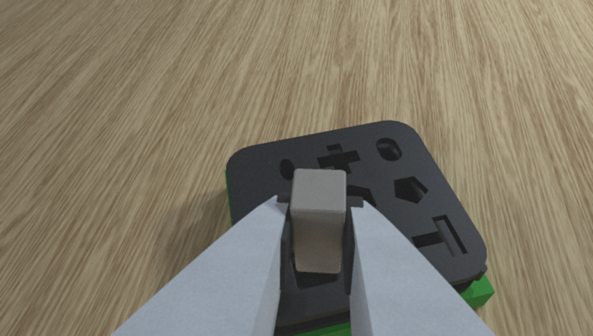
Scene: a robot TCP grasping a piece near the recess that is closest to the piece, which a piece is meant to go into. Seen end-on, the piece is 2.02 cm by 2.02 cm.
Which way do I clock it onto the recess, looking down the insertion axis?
Counterclockwise
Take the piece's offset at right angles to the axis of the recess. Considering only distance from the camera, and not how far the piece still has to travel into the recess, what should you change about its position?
Move it farther from the camera
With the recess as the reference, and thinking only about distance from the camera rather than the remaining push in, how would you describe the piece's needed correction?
Further from the camera
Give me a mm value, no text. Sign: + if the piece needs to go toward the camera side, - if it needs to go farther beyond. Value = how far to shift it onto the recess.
-3
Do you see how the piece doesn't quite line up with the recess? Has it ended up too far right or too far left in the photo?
It's ended up too far right.
